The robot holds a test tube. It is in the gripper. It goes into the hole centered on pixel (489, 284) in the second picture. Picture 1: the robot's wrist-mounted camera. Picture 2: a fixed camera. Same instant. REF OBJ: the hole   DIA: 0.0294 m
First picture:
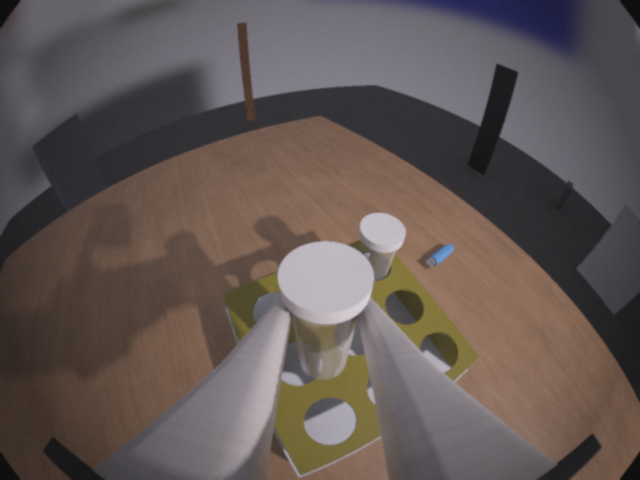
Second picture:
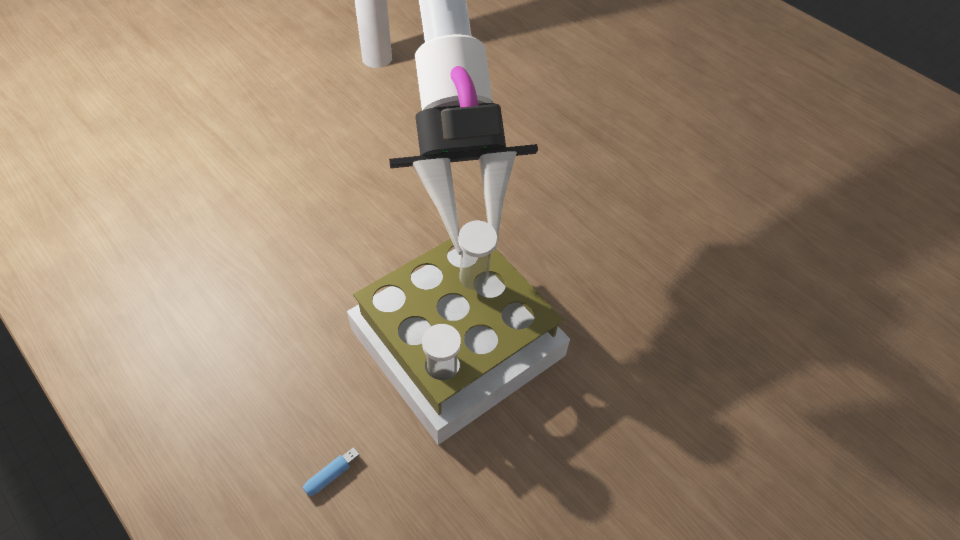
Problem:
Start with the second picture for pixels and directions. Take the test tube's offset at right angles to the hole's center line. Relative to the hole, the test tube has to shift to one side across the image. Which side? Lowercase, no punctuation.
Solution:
right
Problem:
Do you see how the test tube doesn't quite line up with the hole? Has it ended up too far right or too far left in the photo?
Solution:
It's ended up too far left.
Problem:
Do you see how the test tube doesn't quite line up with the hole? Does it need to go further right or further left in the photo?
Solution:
It needs to go further right.
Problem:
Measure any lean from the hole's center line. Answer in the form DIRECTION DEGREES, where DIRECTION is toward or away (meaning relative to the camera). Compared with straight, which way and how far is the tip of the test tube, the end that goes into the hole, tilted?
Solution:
away 8
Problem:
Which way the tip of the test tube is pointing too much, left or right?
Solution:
It points too much to the left.
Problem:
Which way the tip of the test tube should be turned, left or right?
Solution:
It should be turned to the right.
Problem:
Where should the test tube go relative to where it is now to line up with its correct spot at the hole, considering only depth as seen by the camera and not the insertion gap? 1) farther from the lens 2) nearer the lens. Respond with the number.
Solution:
1
